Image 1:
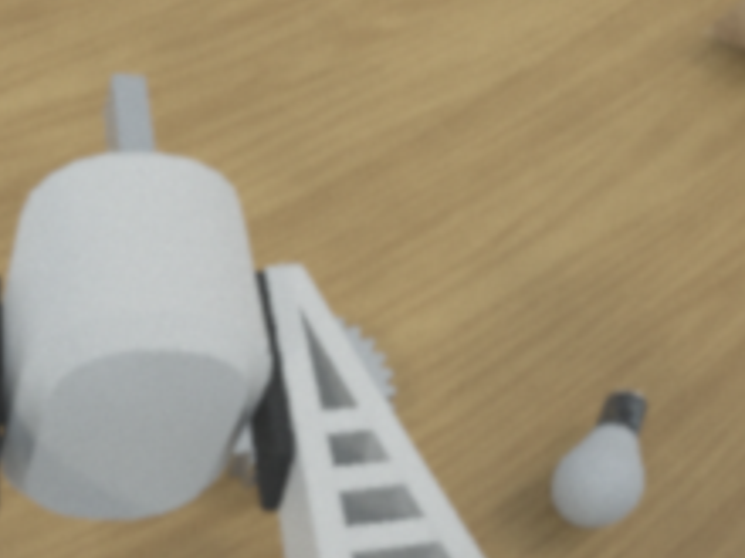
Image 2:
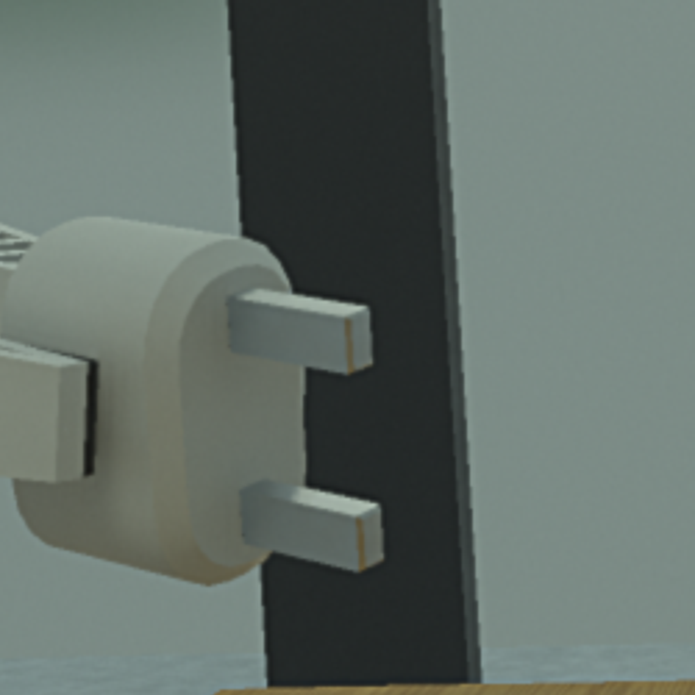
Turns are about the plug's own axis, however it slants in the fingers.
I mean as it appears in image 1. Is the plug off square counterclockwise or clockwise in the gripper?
Clockwise
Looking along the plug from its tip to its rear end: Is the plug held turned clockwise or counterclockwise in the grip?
Counterclockwise
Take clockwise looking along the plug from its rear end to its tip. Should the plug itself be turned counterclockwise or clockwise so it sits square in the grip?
Counterclockwise
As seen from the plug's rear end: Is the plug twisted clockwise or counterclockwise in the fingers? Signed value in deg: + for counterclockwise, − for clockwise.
-9
